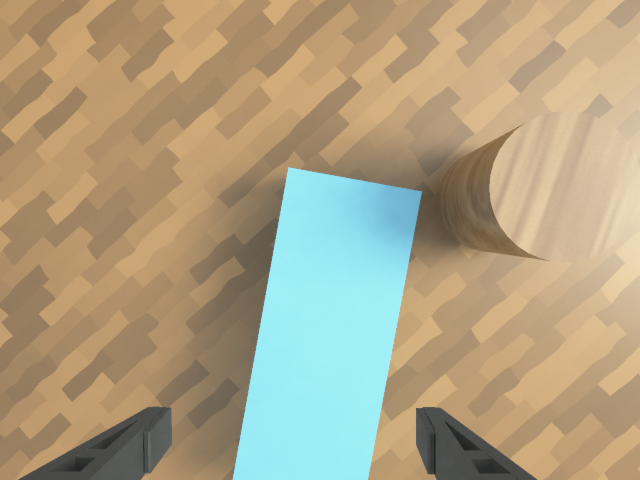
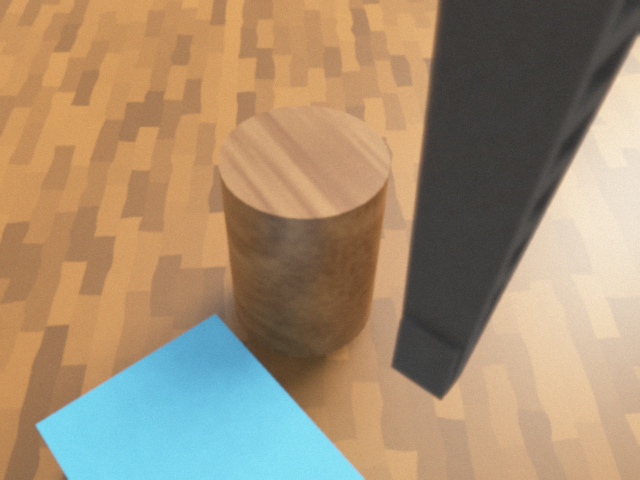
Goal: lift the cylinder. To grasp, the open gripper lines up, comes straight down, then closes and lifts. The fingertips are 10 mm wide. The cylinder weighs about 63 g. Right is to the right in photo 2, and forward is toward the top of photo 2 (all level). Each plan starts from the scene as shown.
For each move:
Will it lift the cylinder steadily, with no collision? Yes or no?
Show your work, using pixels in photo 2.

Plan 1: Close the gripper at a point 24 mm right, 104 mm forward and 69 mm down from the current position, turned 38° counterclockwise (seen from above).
Open fingertips: (377, 369) and (370, 209)
Their height above the table: 12 mm
Way in: clear.
The fingers overlap it by 51 mm from their tips.
They meet a corner or a slope.
That's too steep for friction to hold.
Answer: No

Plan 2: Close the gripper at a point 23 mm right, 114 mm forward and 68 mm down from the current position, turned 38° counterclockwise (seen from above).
Open fingertips: (374, 338) and (369, 187)
Their height above the table: 13 mm
Way in: clear.
The fingers overlap it by 49 mm from their tips.
They meet a corner or a slope.
That's too steep for friction to hold.
Answer: No

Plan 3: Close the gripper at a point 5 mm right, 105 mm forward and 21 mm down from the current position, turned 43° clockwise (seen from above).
Open fingertips: (195, 174) and (435, 156)
Their height above the table: 60 mm
Way in: clear.
The fingers overlap it by 3 mm from their tips.
Width at the pads: 45 mm
Once gripped, the pads press on it head-on.
Weight: about 63 g
Center of mass: (304, 236), 0 mm horizontally from the middle of where it's gripped
The pads can hold that.
Answer: Yes
